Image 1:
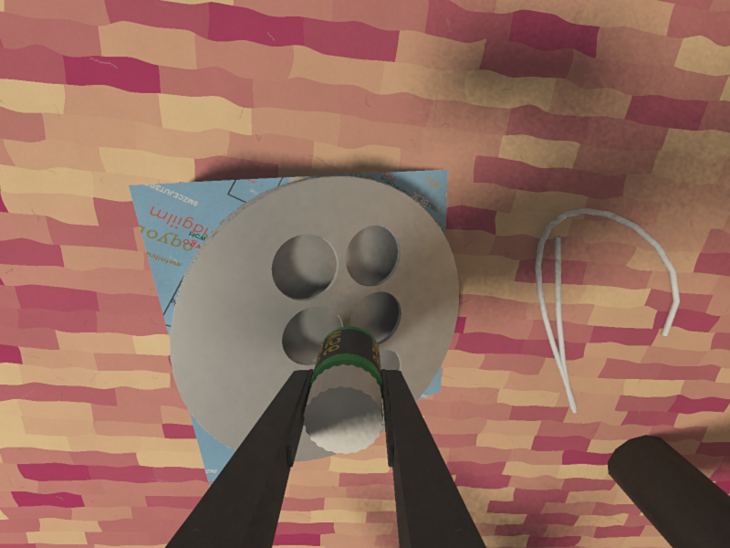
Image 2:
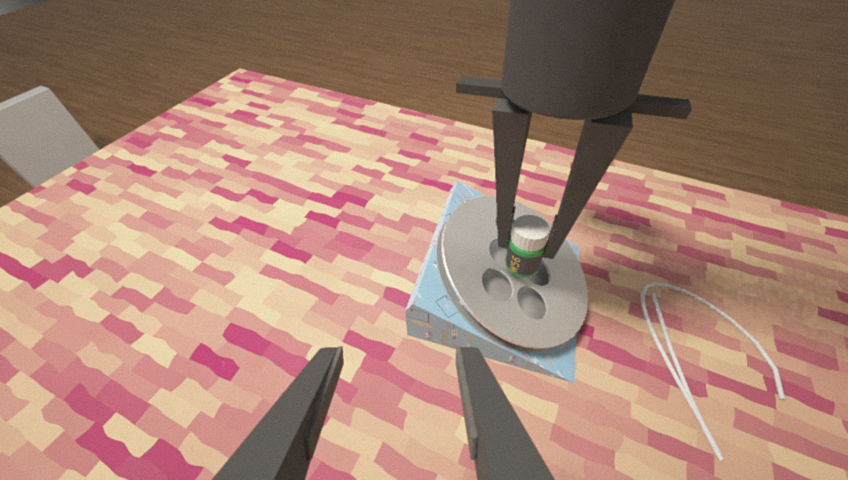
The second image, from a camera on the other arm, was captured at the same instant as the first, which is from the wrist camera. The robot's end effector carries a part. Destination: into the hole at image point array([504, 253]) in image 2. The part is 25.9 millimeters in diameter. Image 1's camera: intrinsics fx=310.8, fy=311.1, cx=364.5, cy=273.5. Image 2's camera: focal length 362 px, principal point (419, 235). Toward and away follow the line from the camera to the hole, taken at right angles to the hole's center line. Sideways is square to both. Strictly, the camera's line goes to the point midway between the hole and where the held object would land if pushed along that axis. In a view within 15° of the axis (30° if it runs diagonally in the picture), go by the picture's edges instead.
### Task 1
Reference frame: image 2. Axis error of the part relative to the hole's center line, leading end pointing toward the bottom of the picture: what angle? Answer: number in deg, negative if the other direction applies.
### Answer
+24
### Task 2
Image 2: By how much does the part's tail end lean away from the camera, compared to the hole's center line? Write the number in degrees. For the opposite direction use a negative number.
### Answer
-11
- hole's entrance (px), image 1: (314, 336)
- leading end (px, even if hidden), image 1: (349, 351)
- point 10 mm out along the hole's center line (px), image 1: (321, 346)
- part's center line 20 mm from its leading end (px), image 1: (347, 378)
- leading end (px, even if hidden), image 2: (521, 265)
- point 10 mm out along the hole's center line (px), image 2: (511, 247)
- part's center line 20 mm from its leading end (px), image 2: (526, 248)
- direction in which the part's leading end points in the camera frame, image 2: [0.05, 0.69, 0.72]
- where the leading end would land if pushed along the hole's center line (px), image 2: (517, 269)
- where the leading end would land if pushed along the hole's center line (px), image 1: (344, 345)
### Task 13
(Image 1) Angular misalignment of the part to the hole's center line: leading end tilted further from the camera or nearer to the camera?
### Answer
further
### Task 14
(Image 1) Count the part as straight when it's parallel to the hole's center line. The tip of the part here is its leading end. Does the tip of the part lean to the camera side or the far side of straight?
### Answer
It leans to the far side, by 15°.
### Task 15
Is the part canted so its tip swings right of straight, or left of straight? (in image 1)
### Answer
Right
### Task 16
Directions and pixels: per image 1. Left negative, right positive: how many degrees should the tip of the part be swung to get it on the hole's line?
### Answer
-22°
